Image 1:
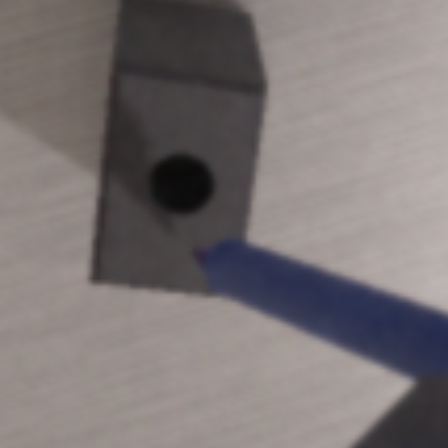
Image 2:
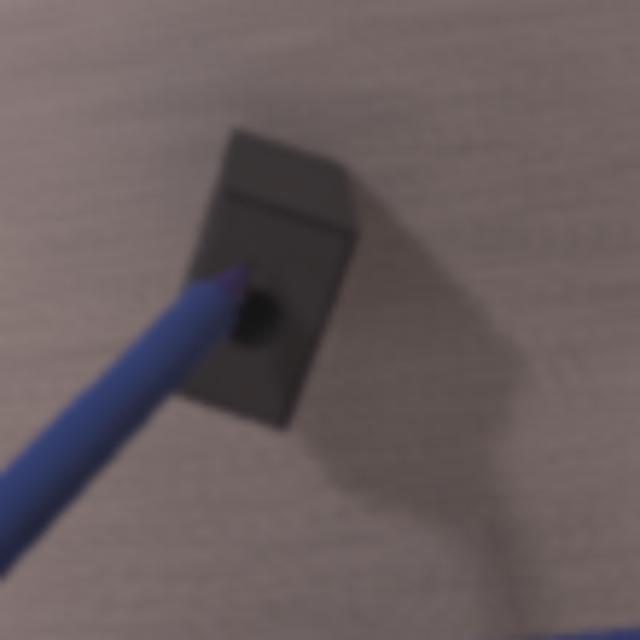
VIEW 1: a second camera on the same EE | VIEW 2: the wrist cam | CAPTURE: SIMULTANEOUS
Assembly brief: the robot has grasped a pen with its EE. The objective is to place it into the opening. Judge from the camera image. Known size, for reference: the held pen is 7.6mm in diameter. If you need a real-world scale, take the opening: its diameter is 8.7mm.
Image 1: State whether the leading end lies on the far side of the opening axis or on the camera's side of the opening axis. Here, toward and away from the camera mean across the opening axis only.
Far side

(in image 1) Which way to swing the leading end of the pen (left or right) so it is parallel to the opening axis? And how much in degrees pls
18° right

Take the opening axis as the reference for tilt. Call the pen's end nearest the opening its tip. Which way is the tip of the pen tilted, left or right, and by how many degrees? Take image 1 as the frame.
Left, 18 degrees

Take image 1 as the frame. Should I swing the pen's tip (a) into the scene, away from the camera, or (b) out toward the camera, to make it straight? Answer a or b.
b

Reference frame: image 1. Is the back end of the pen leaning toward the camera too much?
Yes
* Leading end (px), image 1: [193, 252]
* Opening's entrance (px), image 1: [181, 184]
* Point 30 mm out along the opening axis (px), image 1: [183, 263]
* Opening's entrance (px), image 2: [250, 318]
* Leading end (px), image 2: [252, 263]
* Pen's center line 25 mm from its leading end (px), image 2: [177, 342]
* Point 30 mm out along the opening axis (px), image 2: [244, 394]
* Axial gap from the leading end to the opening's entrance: 3.1 mm
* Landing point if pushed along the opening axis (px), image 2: [253, 257]
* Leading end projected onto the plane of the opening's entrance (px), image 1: [192, 244]
